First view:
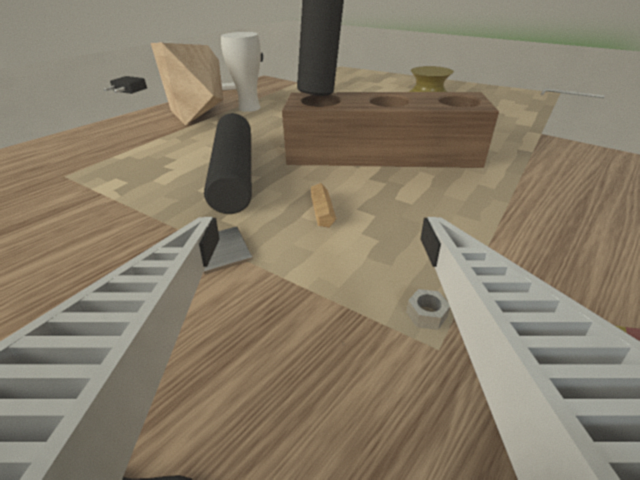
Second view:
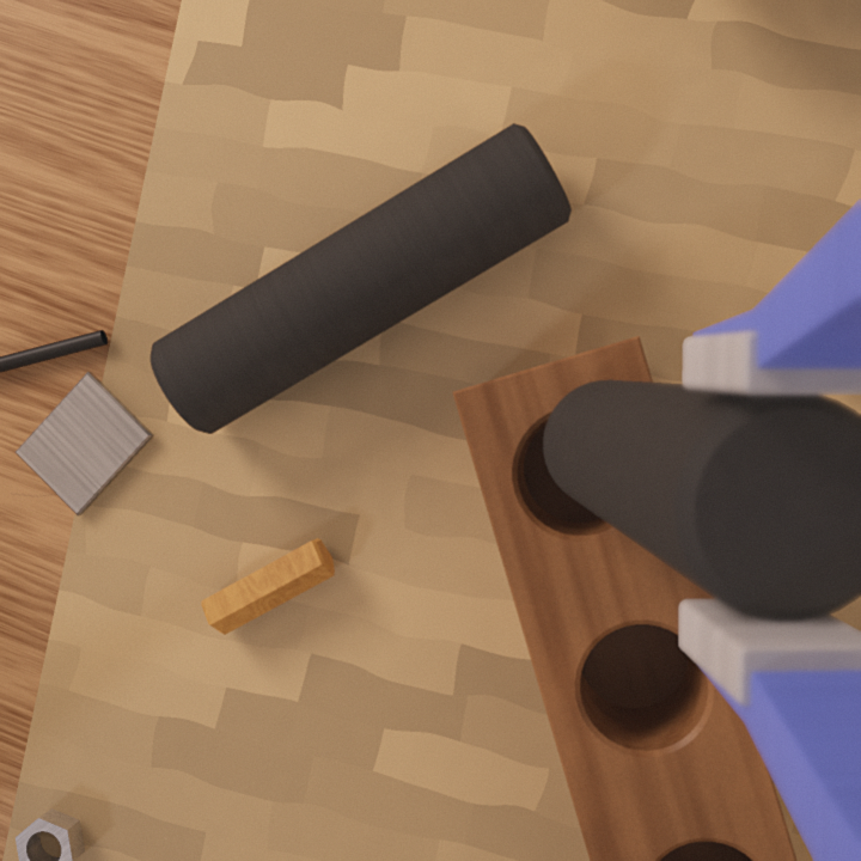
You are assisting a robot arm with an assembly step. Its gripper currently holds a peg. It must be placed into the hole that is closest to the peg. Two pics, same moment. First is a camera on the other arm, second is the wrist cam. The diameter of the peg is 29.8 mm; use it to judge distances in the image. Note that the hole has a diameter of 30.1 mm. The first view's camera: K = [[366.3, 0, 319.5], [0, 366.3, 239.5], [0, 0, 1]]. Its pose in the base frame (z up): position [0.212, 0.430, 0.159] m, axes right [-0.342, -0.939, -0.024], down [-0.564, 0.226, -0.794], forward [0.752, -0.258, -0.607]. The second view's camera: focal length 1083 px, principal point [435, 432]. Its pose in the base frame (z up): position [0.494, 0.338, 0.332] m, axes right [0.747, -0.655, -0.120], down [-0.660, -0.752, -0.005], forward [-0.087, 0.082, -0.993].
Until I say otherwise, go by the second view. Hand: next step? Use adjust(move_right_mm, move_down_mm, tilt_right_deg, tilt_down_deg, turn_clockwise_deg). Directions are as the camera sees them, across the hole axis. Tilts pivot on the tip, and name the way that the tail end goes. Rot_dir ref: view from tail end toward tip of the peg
adjust(-5.8, 7.2, -10, -4, 0)

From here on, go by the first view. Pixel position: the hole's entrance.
[321, 100]

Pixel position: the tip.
[315, 92]

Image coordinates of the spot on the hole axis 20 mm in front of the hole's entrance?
[320, 73]

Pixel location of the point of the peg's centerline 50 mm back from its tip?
[321, 19]

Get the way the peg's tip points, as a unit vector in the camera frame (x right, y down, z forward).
[-0.10, 0.86, 0.49]

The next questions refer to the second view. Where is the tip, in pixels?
[605, 443]

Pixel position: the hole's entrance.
[579, 473]

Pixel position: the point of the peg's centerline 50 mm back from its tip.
[659, 462]

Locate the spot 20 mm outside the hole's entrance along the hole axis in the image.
[581, 476]

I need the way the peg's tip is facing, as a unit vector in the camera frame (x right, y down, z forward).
[-0.05, -0.06, 1.00]

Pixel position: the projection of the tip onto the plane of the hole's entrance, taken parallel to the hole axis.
[604, 443]

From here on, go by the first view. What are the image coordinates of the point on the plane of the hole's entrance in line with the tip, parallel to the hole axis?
[315, 97]

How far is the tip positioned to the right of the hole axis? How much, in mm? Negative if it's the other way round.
-5
